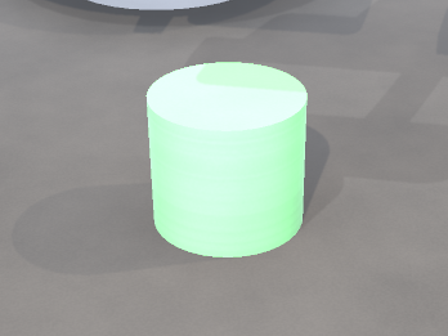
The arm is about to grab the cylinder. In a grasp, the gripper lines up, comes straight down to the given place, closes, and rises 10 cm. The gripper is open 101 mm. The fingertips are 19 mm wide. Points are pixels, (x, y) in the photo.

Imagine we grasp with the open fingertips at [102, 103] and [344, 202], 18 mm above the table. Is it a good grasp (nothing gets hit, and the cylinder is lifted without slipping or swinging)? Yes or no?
Yes
